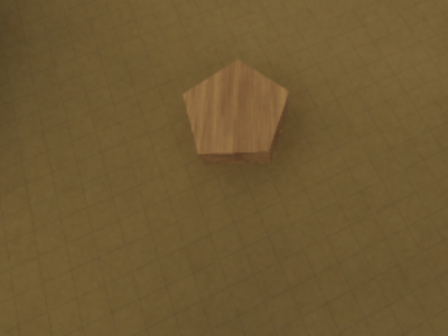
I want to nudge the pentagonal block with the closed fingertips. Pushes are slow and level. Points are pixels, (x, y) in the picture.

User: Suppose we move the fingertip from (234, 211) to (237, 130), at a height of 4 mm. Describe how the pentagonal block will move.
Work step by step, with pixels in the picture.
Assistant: In the picture, it goes mostly up.
The center of mass is at (237, 115).
The push's line passes through the center of mass.
Pushing up, through the center of mass, slides it with almost no turn.
Answer: It slides along with almost no turn.
